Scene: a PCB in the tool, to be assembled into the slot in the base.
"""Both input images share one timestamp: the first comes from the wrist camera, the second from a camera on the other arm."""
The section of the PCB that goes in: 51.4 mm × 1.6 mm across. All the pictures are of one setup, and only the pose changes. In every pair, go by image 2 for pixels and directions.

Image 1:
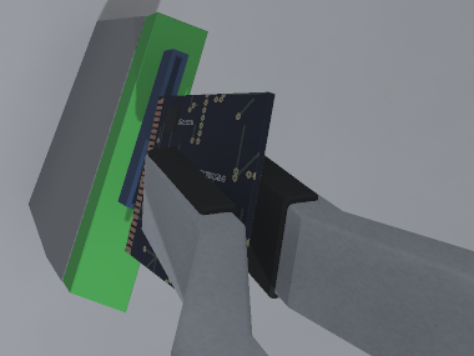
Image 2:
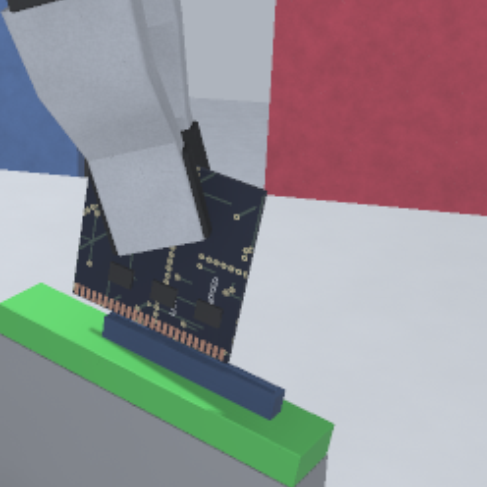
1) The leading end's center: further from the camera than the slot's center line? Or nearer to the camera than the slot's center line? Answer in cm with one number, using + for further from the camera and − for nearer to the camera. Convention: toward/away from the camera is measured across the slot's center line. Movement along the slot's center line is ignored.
+0.8
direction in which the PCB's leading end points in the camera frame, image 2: [-0.11, 0.88, 0.45]

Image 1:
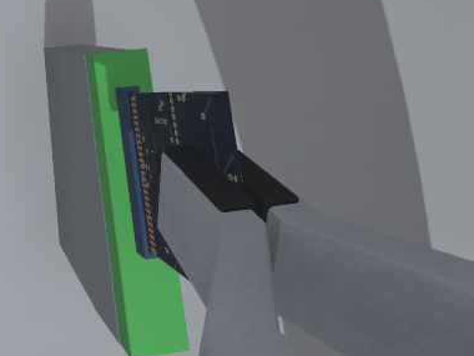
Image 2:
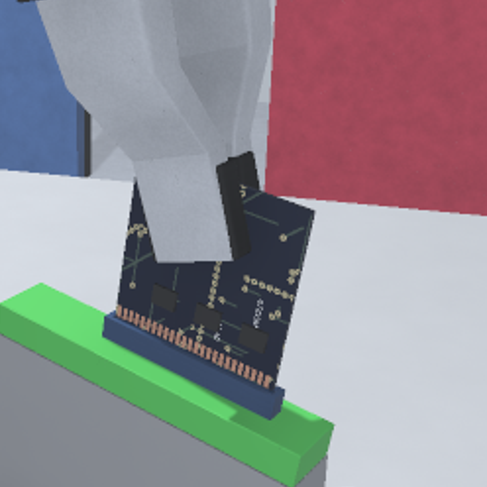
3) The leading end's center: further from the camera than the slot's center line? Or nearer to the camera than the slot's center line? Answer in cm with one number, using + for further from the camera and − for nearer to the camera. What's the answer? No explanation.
0.0
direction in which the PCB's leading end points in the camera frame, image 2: [-0.10, 0.90, 0.42]

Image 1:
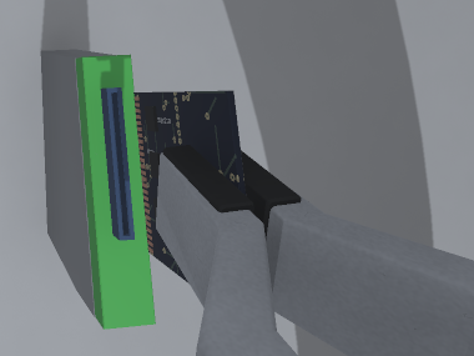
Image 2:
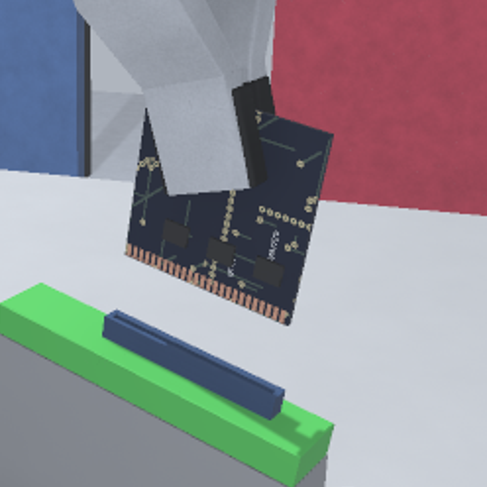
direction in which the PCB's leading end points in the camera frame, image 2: [-0.10, 0.90, 0.43]

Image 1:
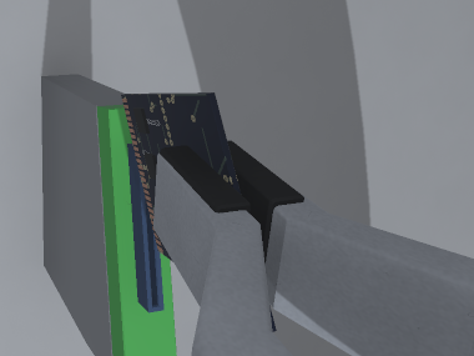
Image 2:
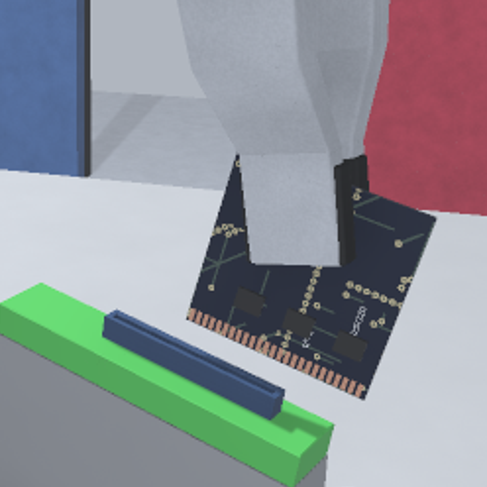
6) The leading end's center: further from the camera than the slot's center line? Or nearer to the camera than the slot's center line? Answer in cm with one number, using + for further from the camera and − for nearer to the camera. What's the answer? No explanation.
-0.4
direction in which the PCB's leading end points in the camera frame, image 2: [-0.22, 0.90, 0.39]

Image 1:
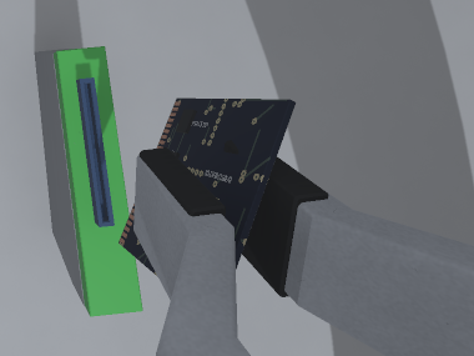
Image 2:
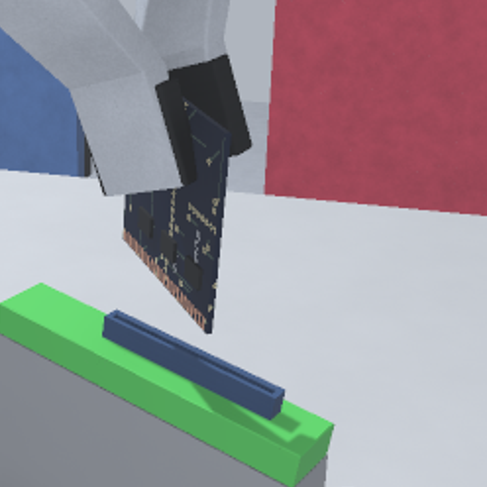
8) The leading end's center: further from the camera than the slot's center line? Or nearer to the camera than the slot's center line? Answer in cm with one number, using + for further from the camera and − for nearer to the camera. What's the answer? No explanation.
-0.8
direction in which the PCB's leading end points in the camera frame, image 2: [-0.02, 0.89, 0.46]
